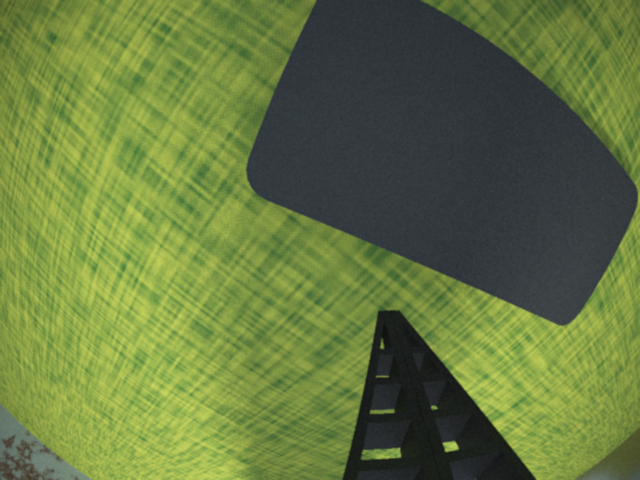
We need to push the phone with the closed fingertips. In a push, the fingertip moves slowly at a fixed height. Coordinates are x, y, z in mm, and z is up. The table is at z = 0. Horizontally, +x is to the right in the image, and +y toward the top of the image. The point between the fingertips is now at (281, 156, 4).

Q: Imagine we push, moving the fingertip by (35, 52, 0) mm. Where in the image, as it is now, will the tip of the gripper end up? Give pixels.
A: (499, 184)

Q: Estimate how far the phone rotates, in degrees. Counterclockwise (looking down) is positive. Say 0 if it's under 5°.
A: 0
